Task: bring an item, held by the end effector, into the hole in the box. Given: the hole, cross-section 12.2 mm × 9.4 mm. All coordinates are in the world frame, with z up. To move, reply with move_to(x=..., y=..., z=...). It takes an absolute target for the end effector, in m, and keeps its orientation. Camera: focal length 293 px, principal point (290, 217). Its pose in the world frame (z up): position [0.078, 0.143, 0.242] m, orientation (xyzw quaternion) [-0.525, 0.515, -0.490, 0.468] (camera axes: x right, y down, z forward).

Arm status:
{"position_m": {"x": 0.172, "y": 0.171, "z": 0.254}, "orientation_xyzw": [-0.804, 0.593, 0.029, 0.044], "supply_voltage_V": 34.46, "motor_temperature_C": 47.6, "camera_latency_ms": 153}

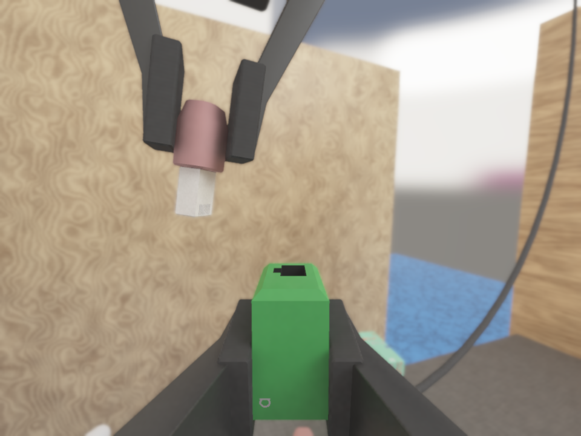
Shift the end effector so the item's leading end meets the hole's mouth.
move_to(x=0.160, y=0.138, z=0.240)

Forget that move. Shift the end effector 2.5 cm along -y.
move_to(x=0.172, y=0.146, z=0.254)

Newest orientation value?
[-0.804, 0.593, 0.029, 0.044]
